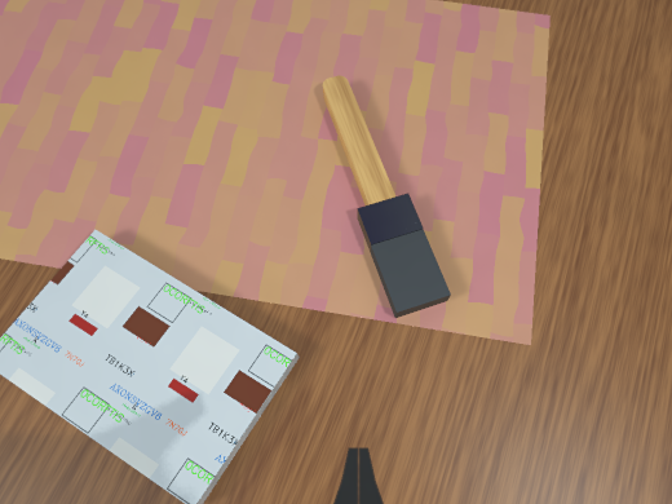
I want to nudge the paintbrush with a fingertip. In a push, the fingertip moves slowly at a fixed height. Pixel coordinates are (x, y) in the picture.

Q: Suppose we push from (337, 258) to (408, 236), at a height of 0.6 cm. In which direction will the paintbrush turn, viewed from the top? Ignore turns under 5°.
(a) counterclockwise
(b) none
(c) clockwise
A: a

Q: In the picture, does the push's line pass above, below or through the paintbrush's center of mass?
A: Below it

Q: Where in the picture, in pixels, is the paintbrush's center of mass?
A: (380, 201)

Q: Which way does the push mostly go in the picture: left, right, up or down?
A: right
